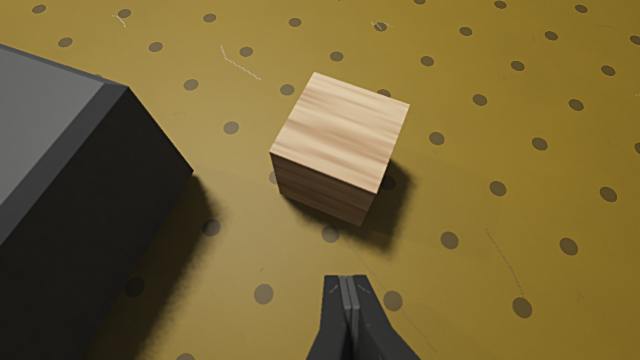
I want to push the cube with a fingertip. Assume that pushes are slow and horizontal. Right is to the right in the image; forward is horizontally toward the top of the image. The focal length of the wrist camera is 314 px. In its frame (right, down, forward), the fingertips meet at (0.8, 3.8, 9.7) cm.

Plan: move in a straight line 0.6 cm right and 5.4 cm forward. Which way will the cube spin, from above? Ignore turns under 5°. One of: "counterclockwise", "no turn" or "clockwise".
counterclockwise

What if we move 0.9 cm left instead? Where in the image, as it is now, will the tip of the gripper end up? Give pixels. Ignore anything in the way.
(316, 303)
